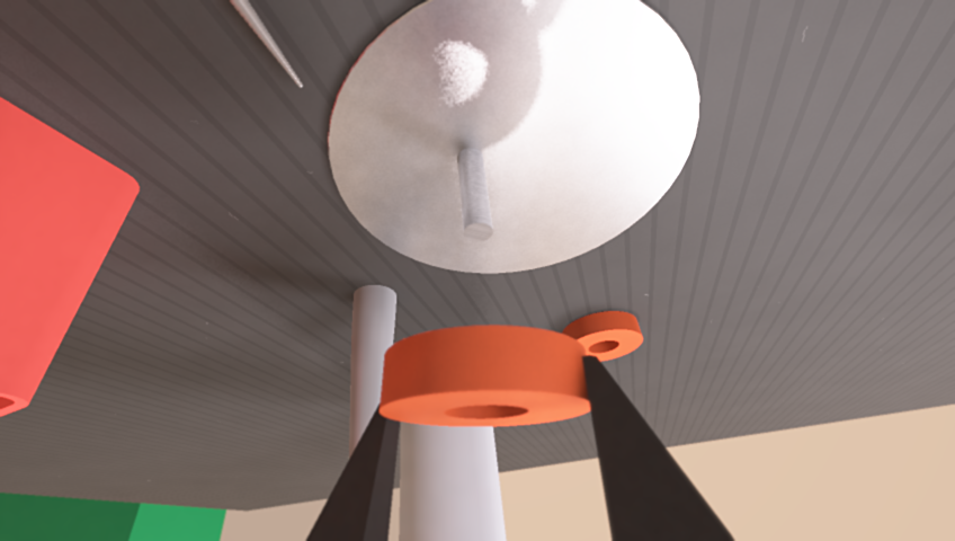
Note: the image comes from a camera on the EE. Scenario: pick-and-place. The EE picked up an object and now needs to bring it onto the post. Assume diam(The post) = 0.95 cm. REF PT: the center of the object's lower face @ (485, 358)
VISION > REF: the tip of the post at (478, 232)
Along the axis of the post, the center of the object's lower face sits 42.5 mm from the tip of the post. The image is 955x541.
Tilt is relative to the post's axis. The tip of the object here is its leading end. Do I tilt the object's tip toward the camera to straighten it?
No.
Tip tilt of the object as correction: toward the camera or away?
As correction, the tip should be tilted 6° away from the camera.
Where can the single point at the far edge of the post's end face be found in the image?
(479, 241)
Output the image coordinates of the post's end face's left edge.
(463, 234)
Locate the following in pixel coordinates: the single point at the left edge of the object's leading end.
(387, 361)
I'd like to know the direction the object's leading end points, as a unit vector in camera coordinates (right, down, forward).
[-0.02, -0.88, 0.47]
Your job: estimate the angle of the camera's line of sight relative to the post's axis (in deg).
51
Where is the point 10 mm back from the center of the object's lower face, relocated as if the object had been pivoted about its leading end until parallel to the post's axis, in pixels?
(488, 396)
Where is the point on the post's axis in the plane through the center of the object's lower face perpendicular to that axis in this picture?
(491, 358)
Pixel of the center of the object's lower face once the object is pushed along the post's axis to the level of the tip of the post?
(472, 232)
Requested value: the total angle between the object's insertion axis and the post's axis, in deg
8
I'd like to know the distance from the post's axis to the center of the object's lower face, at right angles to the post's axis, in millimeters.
1.7
